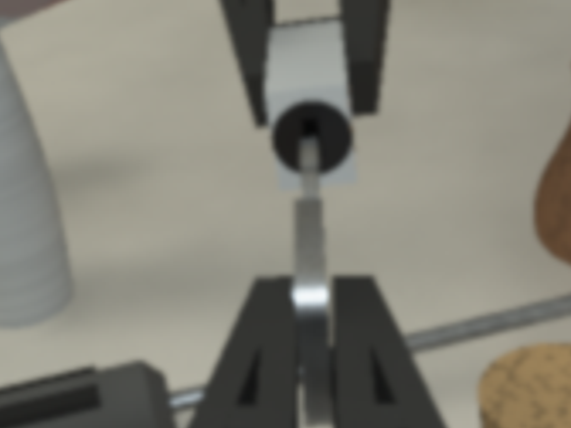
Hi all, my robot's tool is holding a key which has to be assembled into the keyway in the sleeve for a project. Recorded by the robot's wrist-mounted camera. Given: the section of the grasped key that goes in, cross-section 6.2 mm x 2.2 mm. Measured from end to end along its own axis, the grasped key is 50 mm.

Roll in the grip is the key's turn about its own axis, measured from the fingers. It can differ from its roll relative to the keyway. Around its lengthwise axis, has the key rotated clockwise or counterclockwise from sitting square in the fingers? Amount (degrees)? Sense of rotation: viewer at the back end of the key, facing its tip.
3 deg counterclockwise
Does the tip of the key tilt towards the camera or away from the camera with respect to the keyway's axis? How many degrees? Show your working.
If it were straight, the key would be seen about 23° from end-on
It's seen about 28° from end-on
Its back end leans 28 - 23 = 5° away from the camera, so its tip points towards the camera
=> 5 deg towards
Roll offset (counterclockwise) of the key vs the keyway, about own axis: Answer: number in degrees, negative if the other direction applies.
-4
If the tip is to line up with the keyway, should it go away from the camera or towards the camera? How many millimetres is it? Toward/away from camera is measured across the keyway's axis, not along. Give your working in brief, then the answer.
Tip at (309, 144), keyway at (312, 138)
Gap along the axis ≈ 6.7 mm
Pushed straight in, it lands at (309, 126)
Its miss has a component of 12.6 px towards the camera
Scale that way ≈ 6.29 px/mm
Offset = 12.6 / 6.29 = 2.0 mm
=> 2.0 mm away
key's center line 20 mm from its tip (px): (311, 218)
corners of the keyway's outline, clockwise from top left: (301, 119), (317, 117), (322, 157), (306, 159)
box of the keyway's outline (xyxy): [301, 117, 322, 159]
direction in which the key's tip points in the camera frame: [0.00, -0.54, 0.84]
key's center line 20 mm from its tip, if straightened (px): (309, 207)
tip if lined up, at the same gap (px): (312, 157)
